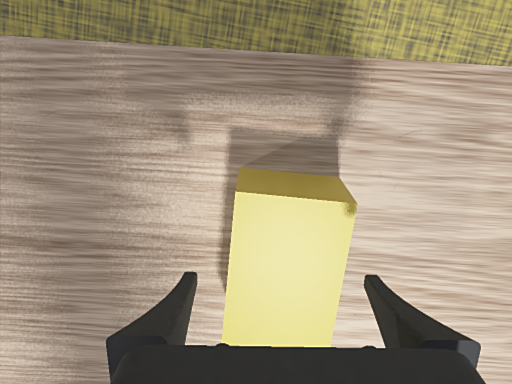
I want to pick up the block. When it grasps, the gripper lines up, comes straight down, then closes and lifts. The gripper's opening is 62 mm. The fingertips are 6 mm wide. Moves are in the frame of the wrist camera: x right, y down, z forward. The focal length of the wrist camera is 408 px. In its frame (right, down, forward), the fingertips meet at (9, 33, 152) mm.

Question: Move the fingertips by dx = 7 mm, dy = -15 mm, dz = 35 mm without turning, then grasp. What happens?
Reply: It's held firmly, and lifts cleanly.
